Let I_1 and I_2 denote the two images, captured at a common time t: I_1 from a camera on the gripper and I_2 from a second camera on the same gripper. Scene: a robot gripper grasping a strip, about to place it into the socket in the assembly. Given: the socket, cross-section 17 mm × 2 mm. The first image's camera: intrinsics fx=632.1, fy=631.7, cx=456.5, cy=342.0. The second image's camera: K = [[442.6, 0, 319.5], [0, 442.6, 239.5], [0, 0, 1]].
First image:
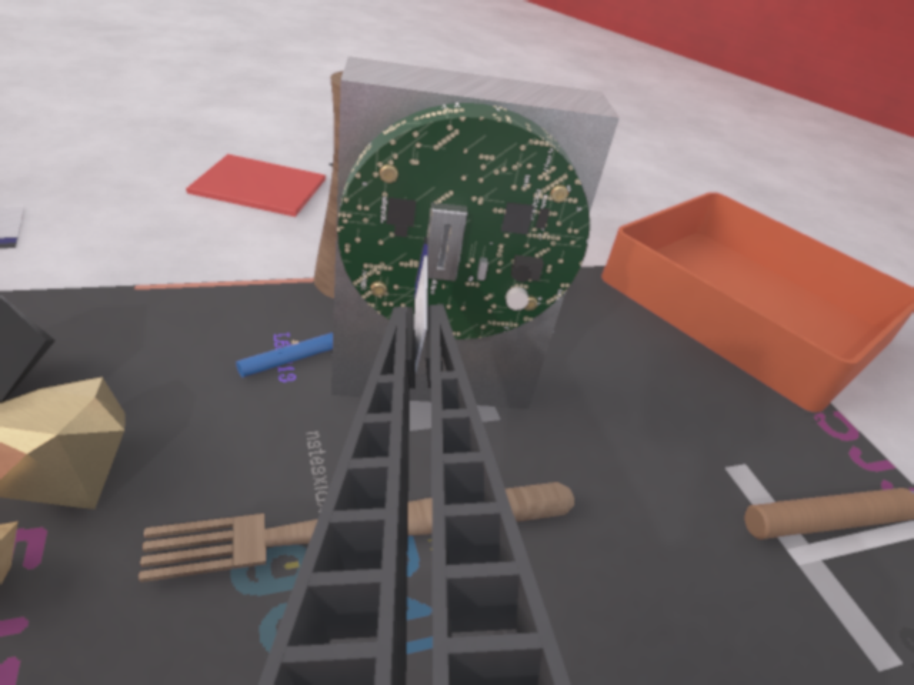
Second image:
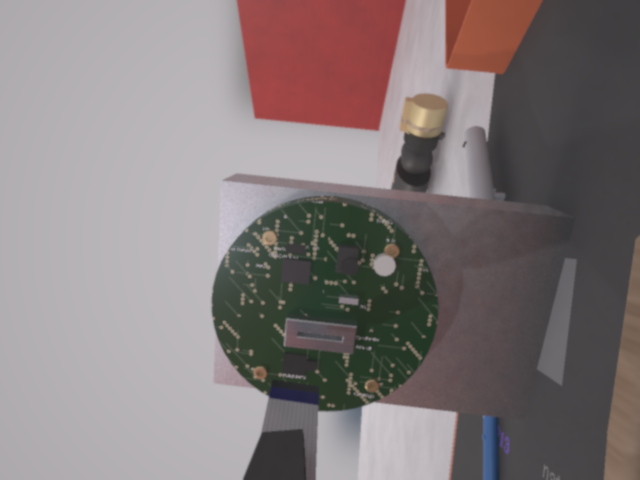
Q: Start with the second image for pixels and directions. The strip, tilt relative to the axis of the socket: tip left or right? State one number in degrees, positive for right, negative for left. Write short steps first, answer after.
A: Tip at [295, 384]
20 mm back along its center line: [290, 423]
If it were straight, that would be at [288, 422]
The difference has a component of 2.6 px right
At about 3.39 px/mm, that's 2.6 / 3.39 = 0.8 mm
Its back end leans asin(0.8 / 20) = 2° that way, so its tip points left
Final answer: -2
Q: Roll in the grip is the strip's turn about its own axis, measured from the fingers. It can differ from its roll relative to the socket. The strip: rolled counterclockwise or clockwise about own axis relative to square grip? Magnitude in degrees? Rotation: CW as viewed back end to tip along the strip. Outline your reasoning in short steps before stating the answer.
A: Across its tip, its midline runs from [272, 380] to [319, 387]
Square in the fingers, that would run from [272, 385] to [319, 382]
So it's rolled about 14° clockwise
Final answer: Clockwise, 14 degrees
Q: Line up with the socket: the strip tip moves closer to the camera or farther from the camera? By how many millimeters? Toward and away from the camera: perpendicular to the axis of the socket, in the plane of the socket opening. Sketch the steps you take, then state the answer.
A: The second image: tip at [295, 384], socket at [320, 336]
The first image: tip at [421, 259], socket at [444, 247]
Let g be the gap along the axis, d the offset away from the second image's camera, and s the offset to the right in the second image
s ≈ -5.9 mm
In the second image it looks 16.5 mm out along the axis: 0.46 g + 0.89 d + 0.03 s = 16.5
In the first image it looks 3.2 mm out along the axis: 0.52 g - 0.2 d + 0.83 s = 3.2
Solving: g = 19.0 mm, d = 8.9 mm
Final answer: Closer, 8.9 mm
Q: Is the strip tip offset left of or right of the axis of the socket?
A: Left
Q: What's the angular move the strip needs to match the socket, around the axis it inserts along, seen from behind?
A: 3 degrees counterclockwise
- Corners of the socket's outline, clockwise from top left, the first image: [444, 224], [450, 225], [443, 268], [438, 268]
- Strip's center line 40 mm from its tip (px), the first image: [419, 346]
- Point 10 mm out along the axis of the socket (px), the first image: [445, 263]
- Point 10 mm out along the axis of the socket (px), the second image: [318, 350]
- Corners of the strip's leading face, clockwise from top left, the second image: [272, 379], [319, 386], [318, 388], [272, 381]
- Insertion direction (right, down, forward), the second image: [0.06, -0.26, 0.96]
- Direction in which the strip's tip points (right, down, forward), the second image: [0.02, -0.27, 0.96]
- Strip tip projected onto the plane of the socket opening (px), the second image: [301, 355]
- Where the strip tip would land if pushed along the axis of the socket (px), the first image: [421, 227]
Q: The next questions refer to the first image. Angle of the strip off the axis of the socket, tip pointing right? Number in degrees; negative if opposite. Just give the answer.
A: 1
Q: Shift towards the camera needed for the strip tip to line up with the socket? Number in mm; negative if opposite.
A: -7.6
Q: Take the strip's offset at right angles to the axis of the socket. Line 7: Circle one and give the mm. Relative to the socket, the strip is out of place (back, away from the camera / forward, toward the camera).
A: Forward, toward the camera, 7.6 mm
